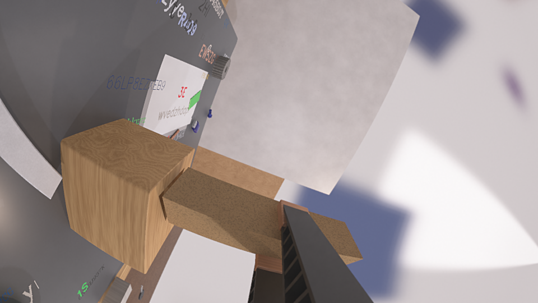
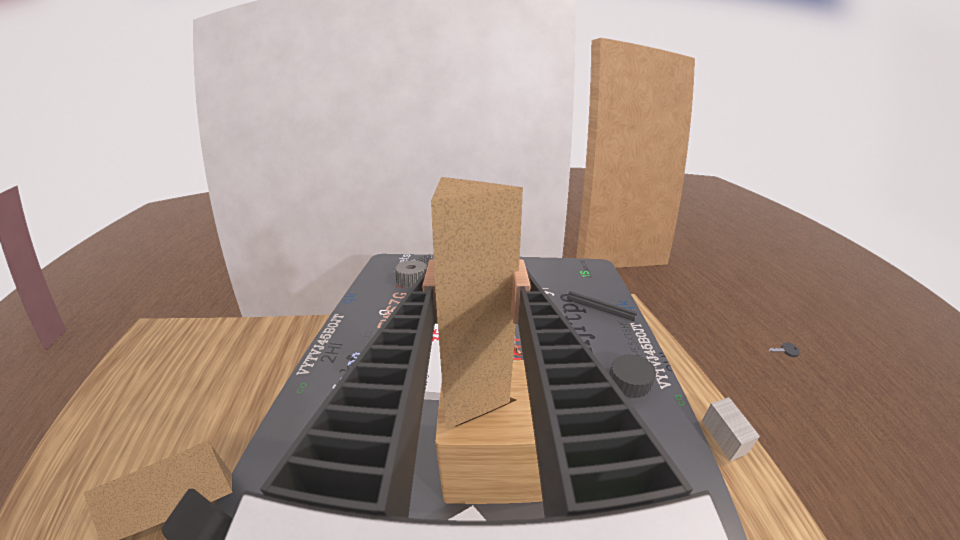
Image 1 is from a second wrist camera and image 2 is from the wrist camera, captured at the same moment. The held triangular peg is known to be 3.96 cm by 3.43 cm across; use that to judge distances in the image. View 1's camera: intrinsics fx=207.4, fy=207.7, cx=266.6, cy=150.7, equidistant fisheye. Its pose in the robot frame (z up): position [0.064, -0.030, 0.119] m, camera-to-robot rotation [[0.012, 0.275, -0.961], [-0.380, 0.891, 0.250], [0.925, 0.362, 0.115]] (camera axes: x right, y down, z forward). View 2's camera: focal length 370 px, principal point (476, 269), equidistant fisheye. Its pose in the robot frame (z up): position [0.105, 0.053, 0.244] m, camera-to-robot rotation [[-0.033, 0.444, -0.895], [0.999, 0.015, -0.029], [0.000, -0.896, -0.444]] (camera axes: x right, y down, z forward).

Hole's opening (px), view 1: (170, 194)
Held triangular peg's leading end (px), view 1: (173, 195)
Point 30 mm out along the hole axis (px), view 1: (213, 212)
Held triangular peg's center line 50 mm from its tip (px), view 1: (250, 225)
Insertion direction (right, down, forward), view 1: [-0.93, -0.36, -0.12]
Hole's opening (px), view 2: (477, 400)
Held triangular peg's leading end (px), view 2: (468, 402)
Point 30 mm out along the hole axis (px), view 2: (477, 361)
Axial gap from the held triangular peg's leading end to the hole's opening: 3.9 mm
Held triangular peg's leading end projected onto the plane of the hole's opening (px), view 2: (468, 407)
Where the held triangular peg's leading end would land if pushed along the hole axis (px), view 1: (167, 192)
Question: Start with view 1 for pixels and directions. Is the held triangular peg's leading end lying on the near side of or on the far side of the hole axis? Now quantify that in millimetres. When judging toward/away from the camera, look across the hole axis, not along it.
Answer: Near side, 7.2 mm
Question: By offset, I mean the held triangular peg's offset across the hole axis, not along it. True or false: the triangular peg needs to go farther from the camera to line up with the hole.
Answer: True
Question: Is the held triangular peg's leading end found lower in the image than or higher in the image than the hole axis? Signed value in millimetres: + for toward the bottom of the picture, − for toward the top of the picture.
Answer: -0.6
